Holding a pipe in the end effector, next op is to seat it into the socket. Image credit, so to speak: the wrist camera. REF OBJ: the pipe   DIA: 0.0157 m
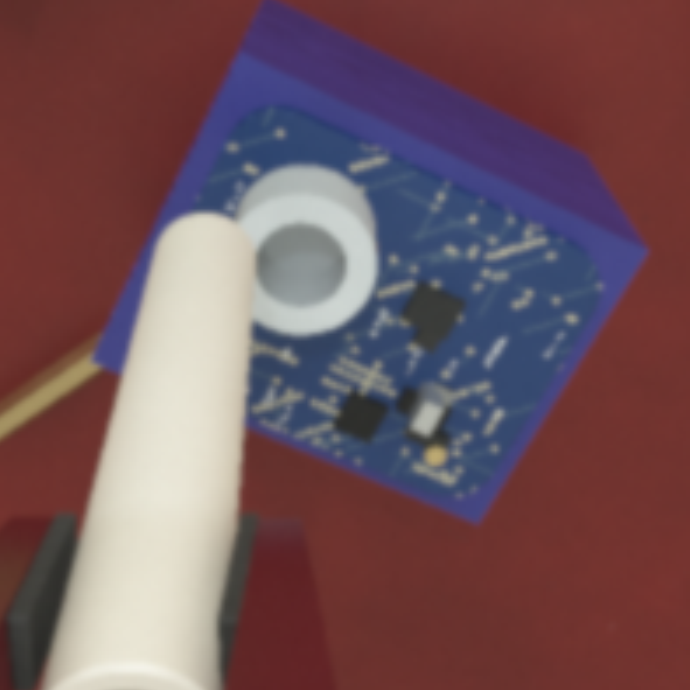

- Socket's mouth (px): (300, 265)
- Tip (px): (205, 258)
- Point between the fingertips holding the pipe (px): (160, 545)
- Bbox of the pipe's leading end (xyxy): [155, 213, 255, 302]
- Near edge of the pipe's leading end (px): (214, 214)
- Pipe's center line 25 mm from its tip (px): (191, 342)
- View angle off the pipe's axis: 28°
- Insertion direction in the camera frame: [-0.05, -0.31, 0.95]
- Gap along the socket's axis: 19.9 mm
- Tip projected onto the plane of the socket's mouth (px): (219, 213)

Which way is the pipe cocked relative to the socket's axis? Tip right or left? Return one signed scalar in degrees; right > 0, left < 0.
-3

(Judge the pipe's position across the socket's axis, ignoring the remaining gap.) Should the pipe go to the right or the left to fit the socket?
It should go to the right.

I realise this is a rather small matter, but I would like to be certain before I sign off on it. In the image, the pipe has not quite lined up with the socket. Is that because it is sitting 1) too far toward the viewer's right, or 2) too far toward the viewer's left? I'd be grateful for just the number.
2

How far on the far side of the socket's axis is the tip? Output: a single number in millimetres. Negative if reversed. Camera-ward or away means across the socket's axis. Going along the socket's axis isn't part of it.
-6.8

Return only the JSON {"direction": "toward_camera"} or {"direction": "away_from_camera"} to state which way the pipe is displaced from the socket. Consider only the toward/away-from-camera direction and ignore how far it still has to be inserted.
{"direction": "toward_camera"}

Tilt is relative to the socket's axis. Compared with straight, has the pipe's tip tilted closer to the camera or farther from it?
Closer to the camera.

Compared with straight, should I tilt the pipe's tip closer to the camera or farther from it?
Farther from the camera.
